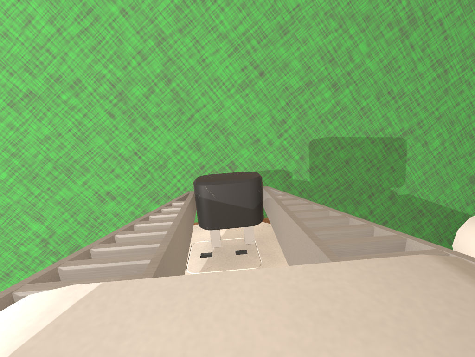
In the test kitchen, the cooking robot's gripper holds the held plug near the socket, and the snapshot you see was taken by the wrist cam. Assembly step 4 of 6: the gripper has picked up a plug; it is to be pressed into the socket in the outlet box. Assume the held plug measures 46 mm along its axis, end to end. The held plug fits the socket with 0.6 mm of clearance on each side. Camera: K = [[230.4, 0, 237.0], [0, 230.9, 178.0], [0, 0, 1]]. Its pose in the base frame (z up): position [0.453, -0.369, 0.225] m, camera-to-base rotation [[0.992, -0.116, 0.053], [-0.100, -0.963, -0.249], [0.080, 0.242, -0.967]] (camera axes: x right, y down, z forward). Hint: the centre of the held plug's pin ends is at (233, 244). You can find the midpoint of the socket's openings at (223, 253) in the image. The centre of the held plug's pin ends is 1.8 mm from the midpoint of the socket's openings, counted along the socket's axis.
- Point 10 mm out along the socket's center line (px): (223, 239)
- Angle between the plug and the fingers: 90°
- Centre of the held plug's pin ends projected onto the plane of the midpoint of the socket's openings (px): (233, 247)
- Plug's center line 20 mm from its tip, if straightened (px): (231, 216)
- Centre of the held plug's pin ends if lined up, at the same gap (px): (223, 251)
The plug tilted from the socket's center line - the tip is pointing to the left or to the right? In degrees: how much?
1° right
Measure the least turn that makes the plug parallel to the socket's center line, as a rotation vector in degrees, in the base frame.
[0, 0, -1]
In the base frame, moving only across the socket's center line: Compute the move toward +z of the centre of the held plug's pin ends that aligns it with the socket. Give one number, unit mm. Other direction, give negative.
6.8
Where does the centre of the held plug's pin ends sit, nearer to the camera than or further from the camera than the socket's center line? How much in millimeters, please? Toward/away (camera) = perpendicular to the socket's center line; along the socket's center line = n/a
6.9 mm further
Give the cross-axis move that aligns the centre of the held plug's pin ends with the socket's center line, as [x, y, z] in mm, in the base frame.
[-6.3, 0.4, 6.8]
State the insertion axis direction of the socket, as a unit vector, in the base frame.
[-0.06, -1.00, 0.00]
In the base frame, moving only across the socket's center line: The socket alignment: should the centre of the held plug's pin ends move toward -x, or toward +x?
-x
